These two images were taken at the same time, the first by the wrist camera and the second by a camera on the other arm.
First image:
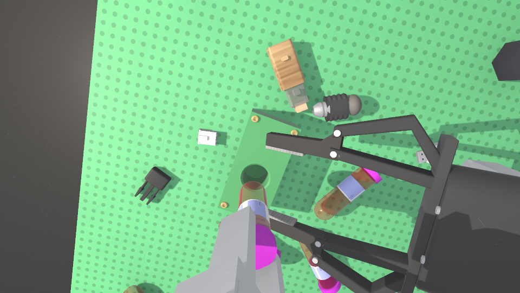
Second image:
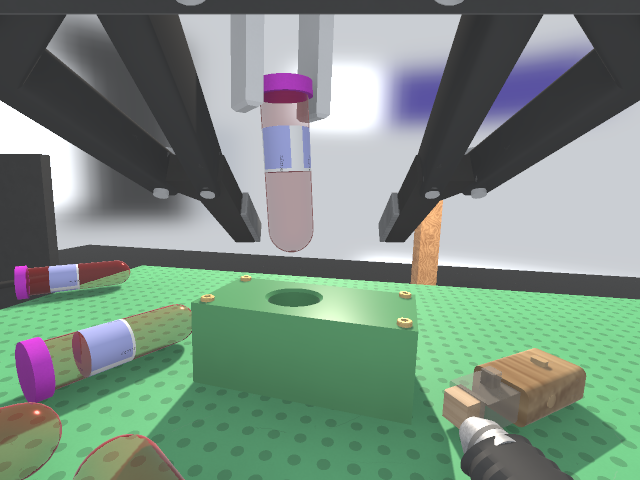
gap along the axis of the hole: 24 mm
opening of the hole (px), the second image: (294, 296)
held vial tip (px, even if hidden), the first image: (252, 188)
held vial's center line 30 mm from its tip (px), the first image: (253, 205)
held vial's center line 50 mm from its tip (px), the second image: (287, 151)
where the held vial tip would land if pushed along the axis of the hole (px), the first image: (253, 179)
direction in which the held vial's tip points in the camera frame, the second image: [0.04, 0.98, 0.18]
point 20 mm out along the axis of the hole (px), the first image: (255, 185)

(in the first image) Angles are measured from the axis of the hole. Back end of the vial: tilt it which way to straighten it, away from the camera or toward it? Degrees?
Toward the camera, 4°

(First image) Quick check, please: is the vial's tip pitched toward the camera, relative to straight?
Yes
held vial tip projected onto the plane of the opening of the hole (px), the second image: (291, 295)
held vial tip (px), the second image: (292, 251)
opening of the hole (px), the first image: (255, 178)

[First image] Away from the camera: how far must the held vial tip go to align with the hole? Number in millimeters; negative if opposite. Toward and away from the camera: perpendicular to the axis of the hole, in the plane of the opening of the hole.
-1

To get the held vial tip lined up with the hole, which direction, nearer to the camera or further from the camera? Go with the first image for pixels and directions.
nearer
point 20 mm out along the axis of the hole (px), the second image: (294, 259)

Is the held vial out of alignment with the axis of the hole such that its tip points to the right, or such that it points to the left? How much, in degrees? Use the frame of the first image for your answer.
left, 2°

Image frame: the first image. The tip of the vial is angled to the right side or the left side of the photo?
It is angled to the left side.

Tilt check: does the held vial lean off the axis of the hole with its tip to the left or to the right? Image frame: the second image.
right

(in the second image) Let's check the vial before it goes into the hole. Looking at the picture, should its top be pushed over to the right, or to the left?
Right
